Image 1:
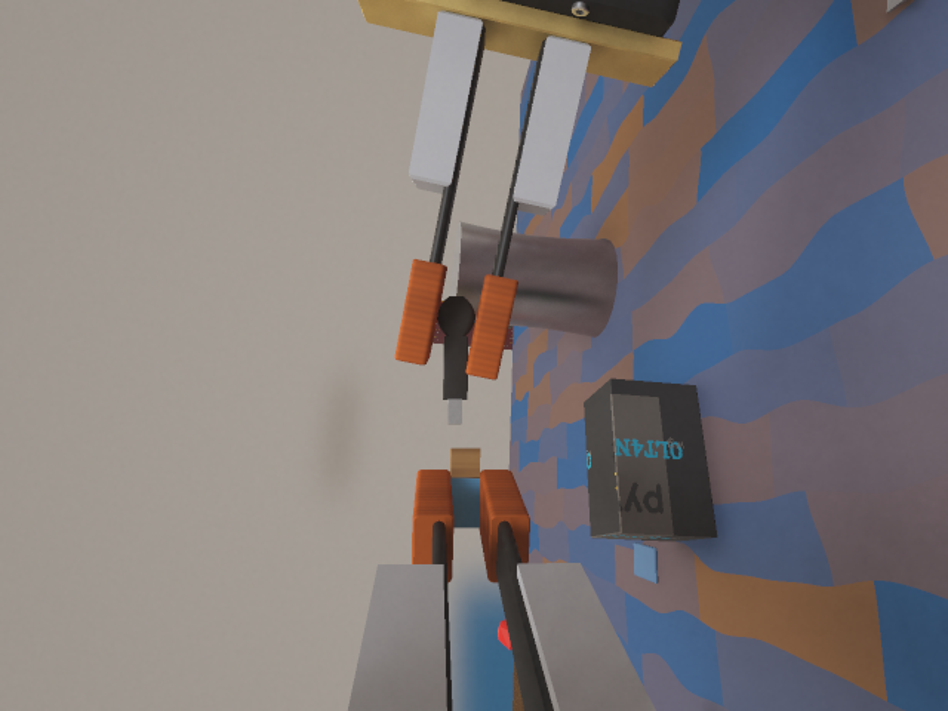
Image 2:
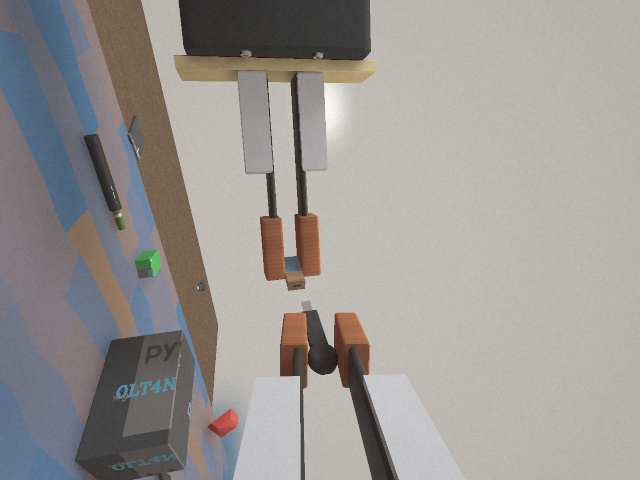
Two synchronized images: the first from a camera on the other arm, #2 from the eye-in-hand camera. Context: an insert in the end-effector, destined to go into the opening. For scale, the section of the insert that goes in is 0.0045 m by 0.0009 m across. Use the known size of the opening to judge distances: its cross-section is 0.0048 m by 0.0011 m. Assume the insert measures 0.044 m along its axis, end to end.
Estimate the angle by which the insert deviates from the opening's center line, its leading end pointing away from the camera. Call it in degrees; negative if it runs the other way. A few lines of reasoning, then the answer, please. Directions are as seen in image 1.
Leading end at x=454, y=424
30 mm back along its center line: x=456, y=336
If it were straight, that would be at x=456, y=336
The difference has a component of 0.0 px farther from the camera
At about 0.78 px/mm, that's 0.0 / 0.78 = 0.0 mm
Its rear end leans asin(0.0 / 30) = 0° that way
Final answer: 0
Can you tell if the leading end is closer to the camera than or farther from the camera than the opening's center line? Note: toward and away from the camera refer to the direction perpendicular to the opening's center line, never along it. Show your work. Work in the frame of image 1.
Image 1: leading end at x=454, y=424, opening at x=465, y=448
Image 2: leading end at x=305, y=301, opening at x=296, y=285
Let g be the gap along the axis, d the offset away from image 1's camera, and s the offset to the right in image 1
s ≈ -3.5 mm
In image 1 it looks 7.9 mm out along the axis: 1.0 g - 0.06 d = 7.9
In image 2 it looks 9.2 mm out along the axis: 0.64 g + 0.74 d - 0.21 s = 9.2
Solving: g = 8.2 mm, d = 4.4 mm
Final answer: farther
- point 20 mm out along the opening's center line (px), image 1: x=465, y=386
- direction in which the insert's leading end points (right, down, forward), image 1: [0.00, 0.97, -0.23]
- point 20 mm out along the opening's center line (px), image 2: x=304, y=311
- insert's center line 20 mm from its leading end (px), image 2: x=314, y=329
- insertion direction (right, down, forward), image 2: [-0.23, -0.51, 0.83]
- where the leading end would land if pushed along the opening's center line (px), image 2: x=302, y=291
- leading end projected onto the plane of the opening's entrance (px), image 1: x=454, y=449
